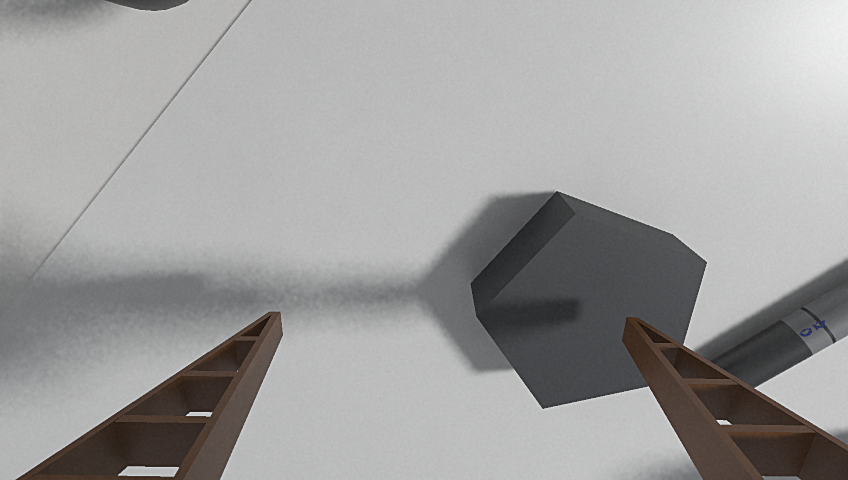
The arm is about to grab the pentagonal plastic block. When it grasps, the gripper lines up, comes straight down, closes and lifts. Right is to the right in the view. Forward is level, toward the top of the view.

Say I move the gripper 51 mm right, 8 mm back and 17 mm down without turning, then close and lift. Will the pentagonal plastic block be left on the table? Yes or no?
No
